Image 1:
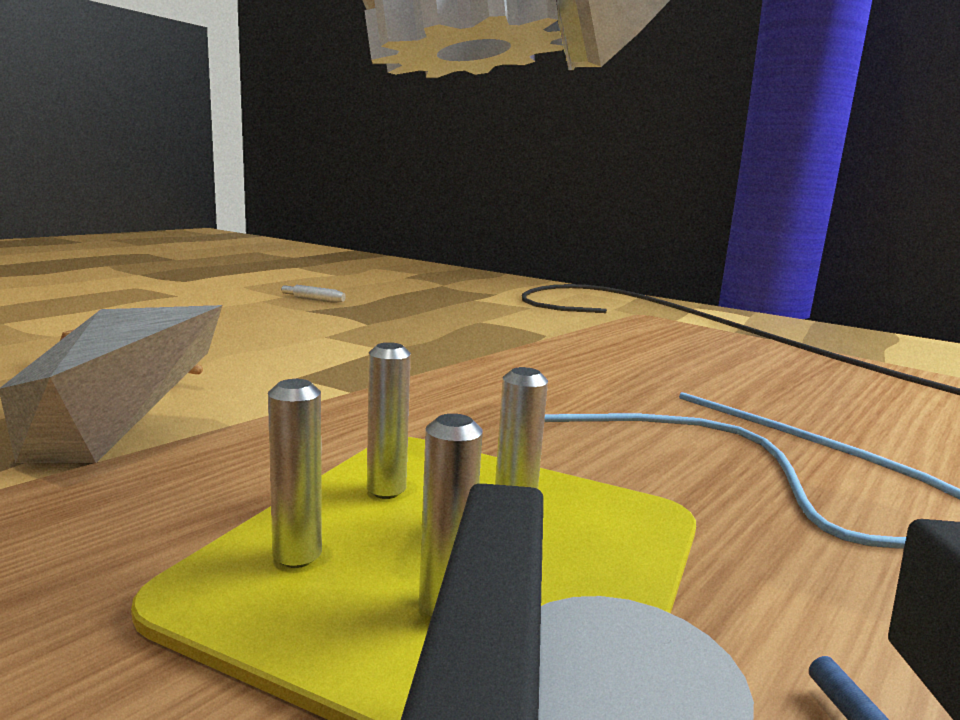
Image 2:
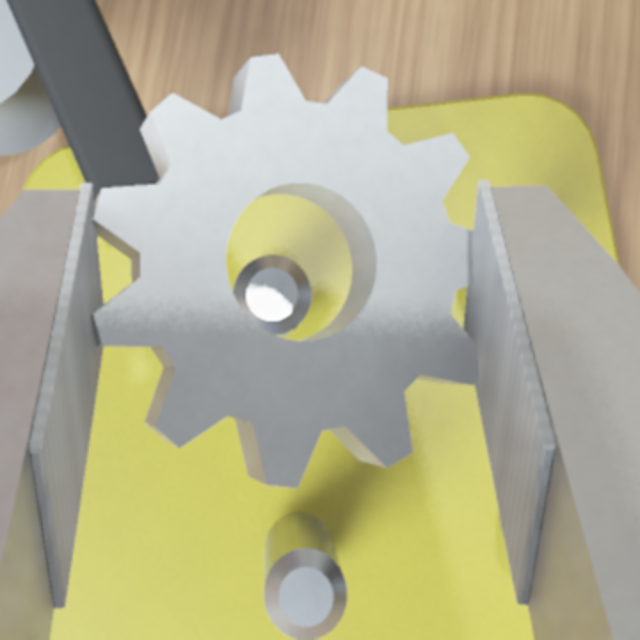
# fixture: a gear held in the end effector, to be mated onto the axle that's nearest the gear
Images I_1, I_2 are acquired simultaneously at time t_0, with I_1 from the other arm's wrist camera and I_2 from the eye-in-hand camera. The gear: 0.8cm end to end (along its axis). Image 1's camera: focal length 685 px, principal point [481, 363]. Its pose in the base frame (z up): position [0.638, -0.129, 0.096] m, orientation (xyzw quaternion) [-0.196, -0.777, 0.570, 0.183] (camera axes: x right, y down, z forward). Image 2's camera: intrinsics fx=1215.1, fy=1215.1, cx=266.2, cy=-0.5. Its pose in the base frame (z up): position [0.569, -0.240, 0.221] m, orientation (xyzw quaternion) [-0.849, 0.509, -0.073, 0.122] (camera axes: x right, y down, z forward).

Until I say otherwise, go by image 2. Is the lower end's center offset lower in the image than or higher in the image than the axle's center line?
lower
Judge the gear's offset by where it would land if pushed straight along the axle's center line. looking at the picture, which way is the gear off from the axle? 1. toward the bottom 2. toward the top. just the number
1
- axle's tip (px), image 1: [454, 419]
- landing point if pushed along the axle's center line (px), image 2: [276, 300]
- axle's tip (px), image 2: [272, 293]
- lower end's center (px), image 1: [473, 50]
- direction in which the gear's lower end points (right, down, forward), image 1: [0.12, 0.98, 0.18]
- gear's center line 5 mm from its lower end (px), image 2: [295, 262]
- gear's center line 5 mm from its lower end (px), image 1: [470, 18]
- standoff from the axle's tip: 65.9 mm
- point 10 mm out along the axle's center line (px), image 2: [272, 290]
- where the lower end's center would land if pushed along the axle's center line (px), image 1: [454, 417]
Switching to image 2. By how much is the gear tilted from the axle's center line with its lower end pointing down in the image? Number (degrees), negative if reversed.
0
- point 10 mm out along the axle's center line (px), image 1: [457, 370]
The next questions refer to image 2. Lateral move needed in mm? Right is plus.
-0.6 mm
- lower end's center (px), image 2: [282, 267]
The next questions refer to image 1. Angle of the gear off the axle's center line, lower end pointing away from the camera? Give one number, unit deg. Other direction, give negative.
-6
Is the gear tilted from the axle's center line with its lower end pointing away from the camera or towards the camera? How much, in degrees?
towards, 6°
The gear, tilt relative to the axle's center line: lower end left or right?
right
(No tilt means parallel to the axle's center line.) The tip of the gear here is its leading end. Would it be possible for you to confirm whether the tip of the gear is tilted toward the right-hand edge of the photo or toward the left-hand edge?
It is tilted toward the right-hand edge.
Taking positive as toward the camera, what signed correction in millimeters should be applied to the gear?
+1.1 mm
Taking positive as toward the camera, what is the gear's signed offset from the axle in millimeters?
-1.1 mm
